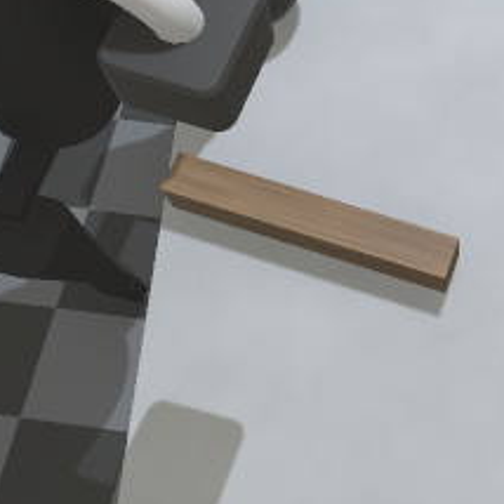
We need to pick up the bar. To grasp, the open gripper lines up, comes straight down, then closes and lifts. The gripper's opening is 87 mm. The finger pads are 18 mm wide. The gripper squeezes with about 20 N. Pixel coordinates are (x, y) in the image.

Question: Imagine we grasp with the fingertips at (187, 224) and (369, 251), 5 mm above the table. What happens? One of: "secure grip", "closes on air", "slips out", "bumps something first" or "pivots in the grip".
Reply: bumps something first
